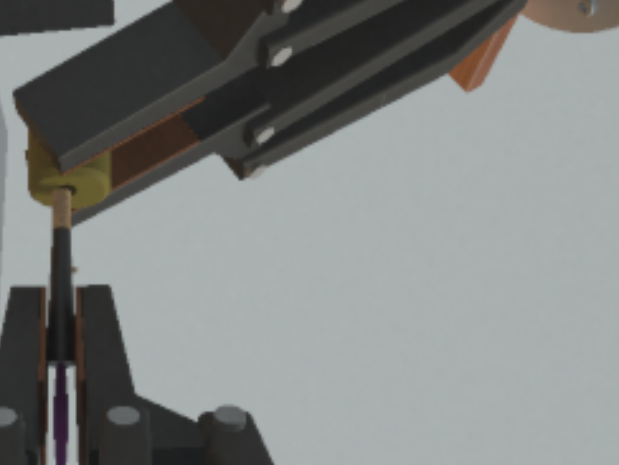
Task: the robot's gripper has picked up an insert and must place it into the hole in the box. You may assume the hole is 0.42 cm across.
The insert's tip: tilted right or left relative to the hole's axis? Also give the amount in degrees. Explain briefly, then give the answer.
Tip at (61, 192)
50 mm back along its center line: (60, 443)
If it were straight, that would be at (63, 432)
The difference has a component of 2.4 px left
At about 5.6 px/mm, that's 2.4 / 5.6 = 0.4 mm
Its rear end leans asin(0.4 / 50) = 0° that way
Answer: 0 degrees
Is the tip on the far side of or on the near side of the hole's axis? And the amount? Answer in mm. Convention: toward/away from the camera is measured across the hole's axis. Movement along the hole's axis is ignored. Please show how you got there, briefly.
Tip at (61, 192), hole at (66, 190)
Gap along the axis ≈ 0.4 mm
Pushed straight in, it lands at (61, 190)
Its miss has a component of 0.0 px to the far side
Scale that way ≈ 2.82 px/mm
Offset = 0.0 / 2.82 = 0.0 mm
Answer: 0.0 mm
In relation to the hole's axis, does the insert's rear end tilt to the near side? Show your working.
If it were straight, the insert would be seen about 56° from end-on
It's seen about 65° from end-on
Its rear end leans 65 - 56 = 9° to the far side, so its tip points to the near side
Answer: no
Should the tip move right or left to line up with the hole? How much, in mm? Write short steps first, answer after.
Tip at (61, 192), hole at (66, 190)
Gap along the axis ≈ 0.4 mm
Pushed straight in, it lands at (61, 190)
Its miss has a component of 5.1 px left
Scale that way ≈ 5.04 px/mm
Offset = 5.1 / 5.04 = 1.0 mm
Answer: 1.0 mm right
